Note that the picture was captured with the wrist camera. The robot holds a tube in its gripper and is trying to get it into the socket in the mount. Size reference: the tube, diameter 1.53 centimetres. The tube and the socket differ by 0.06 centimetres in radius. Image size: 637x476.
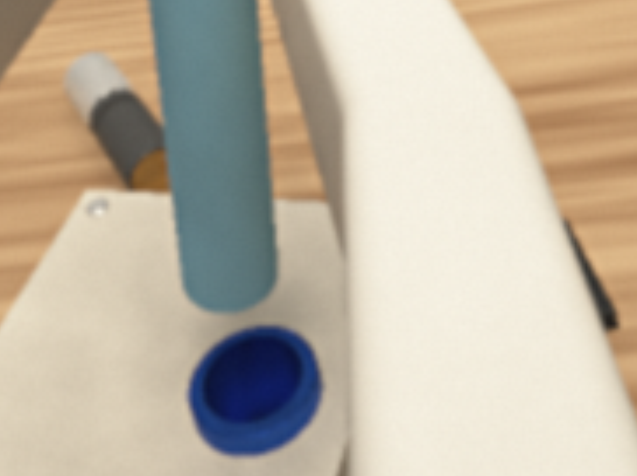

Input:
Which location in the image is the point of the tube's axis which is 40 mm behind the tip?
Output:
(209, 64)
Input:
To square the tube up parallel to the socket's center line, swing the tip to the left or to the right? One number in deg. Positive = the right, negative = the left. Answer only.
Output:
8
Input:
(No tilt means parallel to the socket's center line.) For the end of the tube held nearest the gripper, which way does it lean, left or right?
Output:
right
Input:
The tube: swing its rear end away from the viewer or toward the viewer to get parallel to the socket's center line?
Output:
Away
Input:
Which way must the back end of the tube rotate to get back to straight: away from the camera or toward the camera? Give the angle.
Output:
Away from the camera, 5°
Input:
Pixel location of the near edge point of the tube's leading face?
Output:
(240, 311)
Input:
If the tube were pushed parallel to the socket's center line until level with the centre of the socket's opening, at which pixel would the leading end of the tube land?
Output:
(256, 367)
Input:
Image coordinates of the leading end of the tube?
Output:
(230, 273)
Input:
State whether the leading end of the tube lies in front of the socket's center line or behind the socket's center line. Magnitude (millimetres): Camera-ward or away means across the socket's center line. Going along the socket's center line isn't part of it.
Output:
Behind, 1.7 mm
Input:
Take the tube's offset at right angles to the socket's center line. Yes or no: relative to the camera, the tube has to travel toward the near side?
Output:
Yes
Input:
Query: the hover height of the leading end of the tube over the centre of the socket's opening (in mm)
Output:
19.6 mm
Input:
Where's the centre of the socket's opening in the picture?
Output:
(252, 377)
